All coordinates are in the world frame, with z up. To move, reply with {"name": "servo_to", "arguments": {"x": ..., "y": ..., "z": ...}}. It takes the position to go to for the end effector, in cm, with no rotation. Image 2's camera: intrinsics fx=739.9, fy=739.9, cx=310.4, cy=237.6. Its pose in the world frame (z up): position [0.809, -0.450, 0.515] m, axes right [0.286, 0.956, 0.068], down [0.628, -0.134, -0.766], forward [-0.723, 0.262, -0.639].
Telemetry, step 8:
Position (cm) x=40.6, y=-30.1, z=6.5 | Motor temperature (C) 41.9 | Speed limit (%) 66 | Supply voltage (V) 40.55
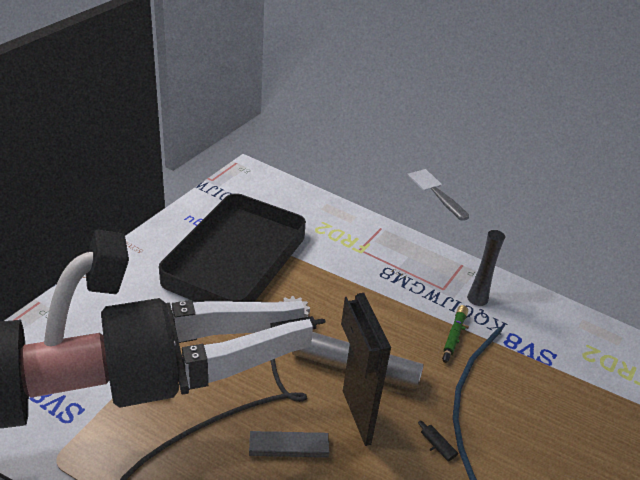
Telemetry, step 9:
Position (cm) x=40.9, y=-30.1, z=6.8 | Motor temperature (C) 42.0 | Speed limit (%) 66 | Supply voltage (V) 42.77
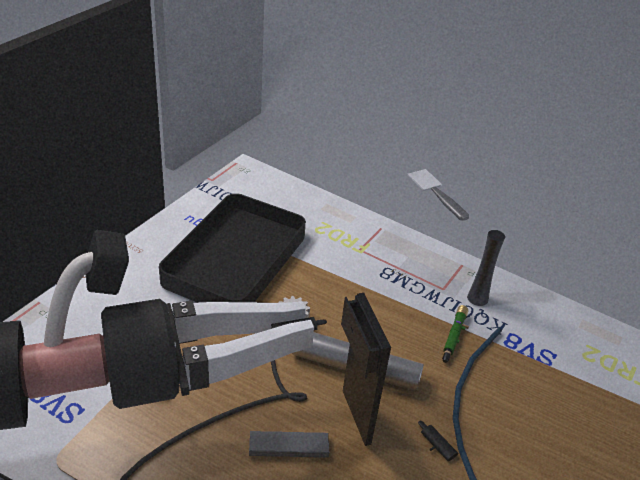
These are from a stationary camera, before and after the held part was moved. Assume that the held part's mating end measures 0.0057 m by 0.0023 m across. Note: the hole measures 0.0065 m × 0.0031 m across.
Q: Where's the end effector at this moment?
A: x=40.9, y=-30.1, z=6.8
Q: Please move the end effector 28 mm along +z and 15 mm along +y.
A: {"name": "servo_to", "arguments": {"x": 40.9, "y": -28.6, "z": 9.6}}
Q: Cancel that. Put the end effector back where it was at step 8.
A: {"name": "servo_to", "arguments": {"x": 40.6, "y": -30.1, "z": 6.5}}
